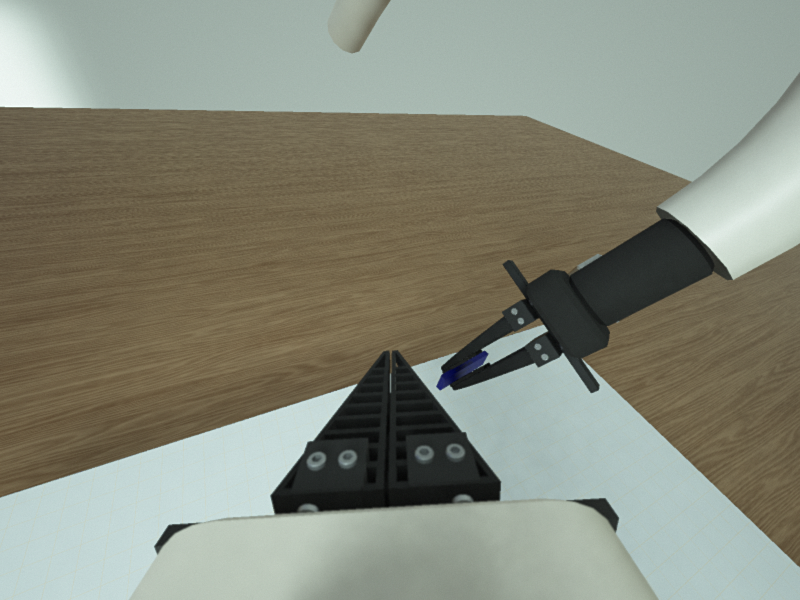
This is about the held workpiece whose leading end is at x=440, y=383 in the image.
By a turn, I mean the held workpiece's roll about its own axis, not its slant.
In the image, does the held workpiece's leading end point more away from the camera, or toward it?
Toward
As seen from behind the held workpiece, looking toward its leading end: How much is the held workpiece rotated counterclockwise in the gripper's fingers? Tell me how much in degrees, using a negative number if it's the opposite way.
-24
